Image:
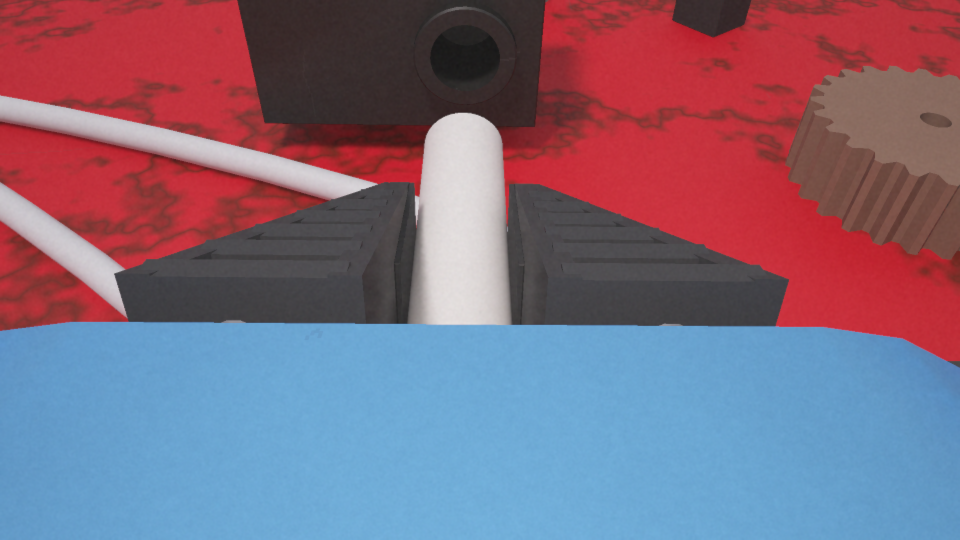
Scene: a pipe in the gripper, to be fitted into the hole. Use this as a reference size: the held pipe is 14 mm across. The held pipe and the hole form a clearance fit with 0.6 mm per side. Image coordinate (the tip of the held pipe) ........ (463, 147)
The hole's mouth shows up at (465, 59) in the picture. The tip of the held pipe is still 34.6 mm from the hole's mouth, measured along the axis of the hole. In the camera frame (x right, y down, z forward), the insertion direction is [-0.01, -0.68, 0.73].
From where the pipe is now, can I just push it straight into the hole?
Yes. It's lined up and straight, so slide it straight in.
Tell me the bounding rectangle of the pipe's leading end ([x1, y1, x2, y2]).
[424, 113, 502, 179]
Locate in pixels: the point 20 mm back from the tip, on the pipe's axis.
(462, 216)
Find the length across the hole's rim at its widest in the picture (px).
70
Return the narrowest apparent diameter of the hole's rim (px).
65
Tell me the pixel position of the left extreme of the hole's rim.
(430, 58)
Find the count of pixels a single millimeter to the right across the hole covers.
4.6
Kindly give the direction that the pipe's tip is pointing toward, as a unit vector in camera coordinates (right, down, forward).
[-0.01, -0.68, 0.73]
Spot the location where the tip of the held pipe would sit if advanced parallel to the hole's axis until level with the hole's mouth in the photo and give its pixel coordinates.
(465, 60)
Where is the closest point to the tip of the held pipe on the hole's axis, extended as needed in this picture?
(463, 146)
